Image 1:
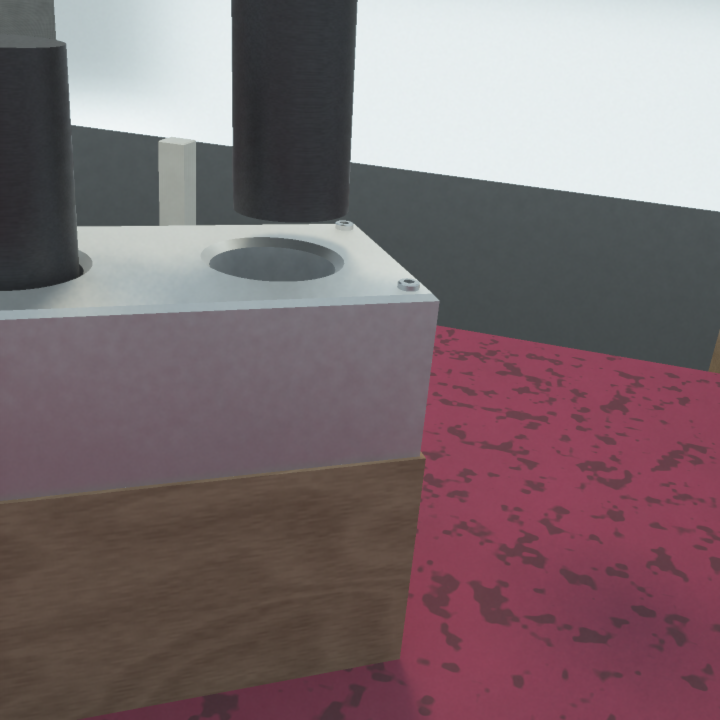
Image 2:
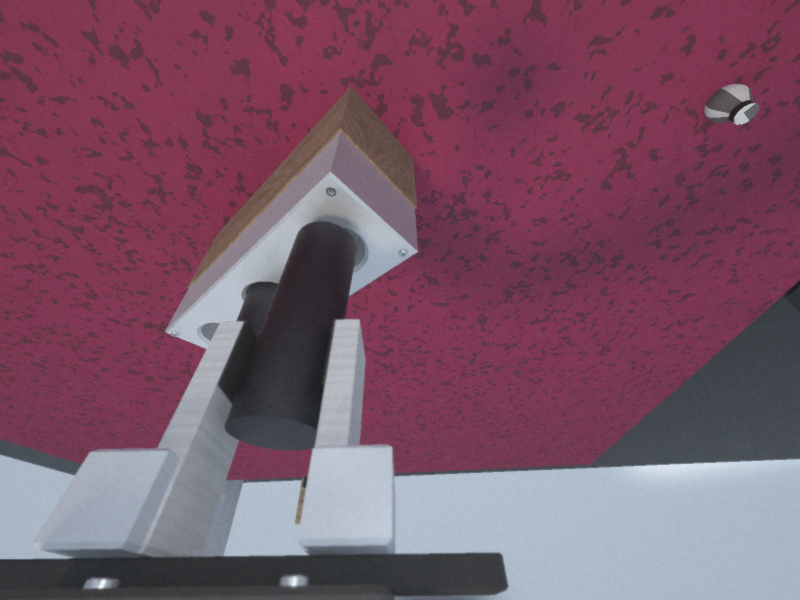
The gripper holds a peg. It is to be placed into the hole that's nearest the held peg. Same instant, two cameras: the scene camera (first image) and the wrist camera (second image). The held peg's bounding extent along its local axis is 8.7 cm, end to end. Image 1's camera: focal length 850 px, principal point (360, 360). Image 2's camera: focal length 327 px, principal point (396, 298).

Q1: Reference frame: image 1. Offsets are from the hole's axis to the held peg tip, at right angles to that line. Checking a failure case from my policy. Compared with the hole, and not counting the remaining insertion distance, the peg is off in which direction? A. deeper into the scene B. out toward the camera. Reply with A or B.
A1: A

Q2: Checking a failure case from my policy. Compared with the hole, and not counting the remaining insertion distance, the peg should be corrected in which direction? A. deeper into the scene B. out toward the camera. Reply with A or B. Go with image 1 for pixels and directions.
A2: B

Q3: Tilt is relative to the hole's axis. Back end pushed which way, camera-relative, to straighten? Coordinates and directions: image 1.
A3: Toward the camera.

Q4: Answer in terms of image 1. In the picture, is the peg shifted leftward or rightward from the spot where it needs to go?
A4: It's shifted rightward.

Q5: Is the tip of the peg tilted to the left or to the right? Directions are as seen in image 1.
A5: The tip is tilted to the right.

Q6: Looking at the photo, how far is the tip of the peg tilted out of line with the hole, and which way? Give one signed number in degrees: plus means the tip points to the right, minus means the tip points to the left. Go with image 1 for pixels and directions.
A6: 1.7°

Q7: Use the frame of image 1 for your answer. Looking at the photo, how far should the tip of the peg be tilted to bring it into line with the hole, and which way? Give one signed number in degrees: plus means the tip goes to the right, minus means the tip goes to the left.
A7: -1.7°
